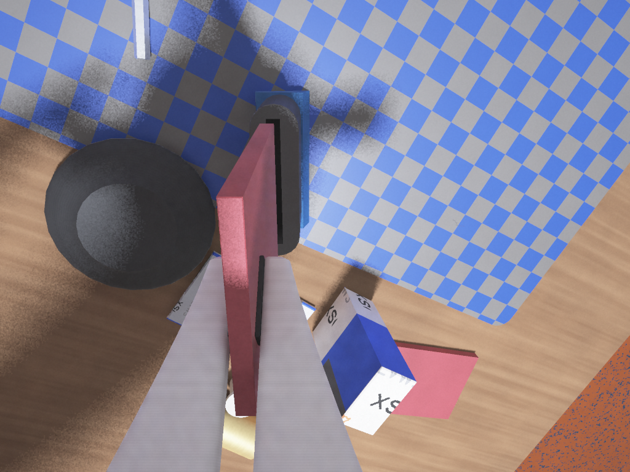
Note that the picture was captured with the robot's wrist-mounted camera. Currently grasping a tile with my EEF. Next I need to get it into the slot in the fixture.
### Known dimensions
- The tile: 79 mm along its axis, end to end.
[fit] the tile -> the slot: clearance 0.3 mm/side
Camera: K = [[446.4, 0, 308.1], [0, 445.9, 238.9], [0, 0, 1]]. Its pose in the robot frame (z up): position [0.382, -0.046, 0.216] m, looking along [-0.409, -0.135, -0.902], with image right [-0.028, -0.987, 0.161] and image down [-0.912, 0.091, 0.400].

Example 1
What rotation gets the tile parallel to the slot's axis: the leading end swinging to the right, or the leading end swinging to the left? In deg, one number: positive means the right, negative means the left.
0

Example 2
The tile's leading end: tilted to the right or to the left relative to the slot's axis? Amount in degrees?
0°

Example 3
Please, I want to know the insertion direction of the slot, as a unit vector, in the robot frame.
[0.00, -0.17, -0.99]

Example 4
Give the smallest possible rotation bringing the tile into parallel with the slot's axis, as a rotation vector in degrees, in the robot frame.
[0, 0, 0]

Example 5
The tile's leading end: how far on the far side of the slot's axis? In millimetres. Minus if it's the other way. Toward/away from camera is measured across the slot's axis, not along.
-2.1

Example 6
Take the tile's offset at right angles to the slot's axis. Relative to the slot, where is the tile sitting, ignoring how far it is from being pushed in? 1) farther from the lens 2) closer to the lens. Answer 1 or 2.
2
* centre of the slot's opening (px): (274, 185)
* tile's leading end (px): (269, 196)
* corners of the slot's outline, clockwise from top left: (265, 119), (279, 119), (283, 243), (270, 243)
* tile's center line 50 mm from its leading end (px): (254, 257)
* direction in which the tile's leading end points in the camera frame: [0.00, -0.41, 0.91]
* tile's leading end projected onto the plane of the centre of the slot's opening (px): (274, 179)
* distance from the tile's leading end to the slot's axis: 2.2 mm
